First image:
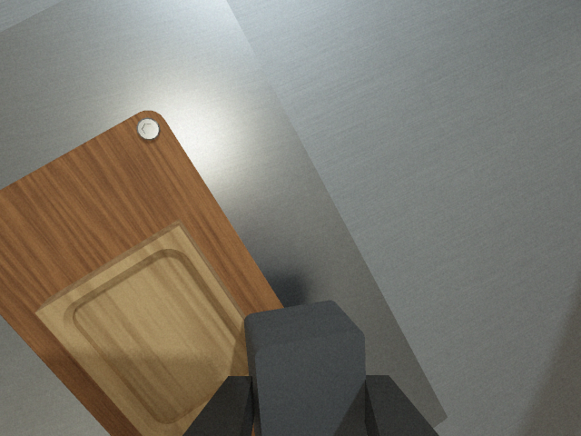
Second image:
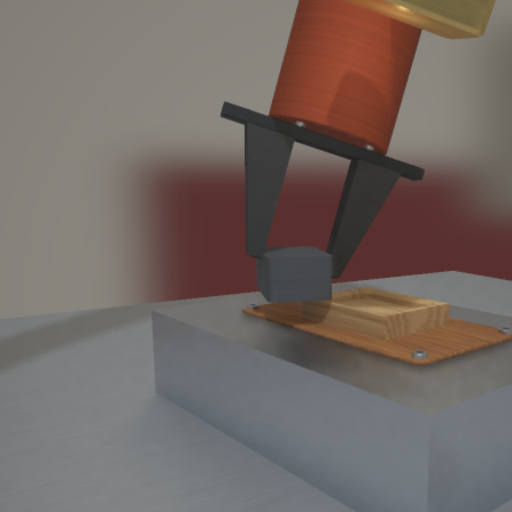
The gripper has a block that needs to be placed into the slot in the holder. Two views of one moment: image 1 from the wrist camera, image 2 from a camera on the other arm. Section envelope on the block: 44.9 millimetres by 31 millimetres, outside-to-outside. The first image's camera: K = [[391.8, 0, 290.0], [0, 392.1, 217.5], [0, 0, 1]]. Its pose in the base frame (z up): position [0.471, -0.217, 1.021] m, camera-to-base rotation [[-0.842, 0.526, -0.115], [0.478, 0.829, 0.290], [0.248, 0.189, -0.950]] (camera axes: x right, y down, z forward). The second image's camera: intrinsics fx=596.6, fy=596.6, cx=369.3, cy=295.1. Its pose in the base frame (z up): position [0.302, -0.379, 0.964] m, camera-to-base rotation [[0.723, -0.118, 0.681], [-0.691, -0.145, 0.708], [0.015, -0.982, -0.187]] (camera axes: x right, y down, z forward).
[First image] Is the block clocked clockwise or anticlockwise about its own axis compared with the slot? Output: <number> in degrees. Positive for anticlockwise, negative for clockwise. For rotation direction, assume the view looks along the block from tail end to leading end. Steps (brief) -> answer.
Across its leading end, its midline runs from (249, 379) to (339, 360)
Matched to the slot, that would run from (255, 396) to (334, 343)
So it's rolled about 26° clockwise
So: -26

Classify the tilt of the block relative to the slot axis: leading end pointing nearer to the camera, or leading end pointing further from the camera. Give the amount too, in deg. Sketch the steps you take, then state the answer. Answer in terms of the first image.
If it were straight, the block would be seen about 35° from end-on
It's seen about 35° from end-on
Its tail end leans 35 - 35 = 0°
So: 0 degrees

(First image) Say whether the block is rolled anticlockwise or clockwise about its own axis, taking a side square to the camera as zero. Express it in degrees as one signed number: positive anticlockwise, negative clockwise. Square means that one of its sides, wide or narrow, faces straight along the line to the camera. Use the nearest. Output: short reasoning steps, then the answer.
Across its leading end, its midline runs from (249, 379) to (339, 360)
Square to the camera, that would run from (253, 392) to (336, 347)
So it's rolled about 19° clockwise
So: -19

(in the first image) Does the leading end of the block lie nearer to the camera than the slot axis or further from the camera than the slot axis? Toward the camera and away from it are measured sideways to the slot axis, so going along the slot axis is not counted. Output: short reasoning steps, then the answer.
The first image: leading end at (295, 369), slot at (168, 345)
The second image: leading end at (292, 293), slot at (374, 300)
Let g be the gap along the axis, d the offset away from the first image's camera, and s the offset to the right in the first image
s ≈ 37.2 mm
In the first image it looks 7.3 mm out along the axis: 0.47 g + 0.84 d - 0.26 s = 7.3
In the second image it looks 2.9 mm out along the axis: 0.98 g + 0.18 d - 0.08 s = 2.9
Solving: g = 2.5 mm, d = 18.8 mm
So: Further

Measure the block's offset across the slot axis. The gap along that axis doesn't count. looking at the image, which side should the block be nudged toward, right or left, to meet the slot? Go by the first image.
left

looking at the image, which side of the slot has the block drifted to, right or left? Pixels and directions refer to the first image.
right
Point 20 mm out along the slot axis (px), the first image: (164, 384)
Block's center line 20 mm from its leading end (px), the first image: (313, 408)
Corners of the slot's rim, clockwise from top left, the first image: (62, 316), (173, 248), (258, 370), (163, 434)
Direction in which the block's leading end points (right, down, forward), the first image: [-0.25, -0.19, 0.95]
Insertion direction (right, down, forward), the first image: [-0.25, -0.19, 0.95]
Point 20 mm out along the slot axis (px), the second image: (375, 260)
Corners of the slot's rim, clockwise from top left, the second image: (315, 297), (366, 289), (435, 303), (384, 313)
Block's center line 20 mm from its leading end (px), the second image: (292, 253)
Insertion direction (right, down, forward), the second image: [-0.02, 0.98, 0.19]
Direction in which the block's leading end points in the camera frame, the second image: [-0.02, 0.98, 0.19]
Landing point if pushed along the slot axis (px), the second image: (292, 297)
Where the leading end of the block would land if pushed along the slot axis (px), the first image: (293, 365)

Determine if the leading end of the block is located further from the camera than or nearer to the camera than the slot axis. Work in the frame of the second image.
Further

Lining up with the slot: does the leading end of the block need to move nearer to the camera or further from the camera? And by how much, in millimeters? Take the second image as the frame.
Nearer, 5.2 mm
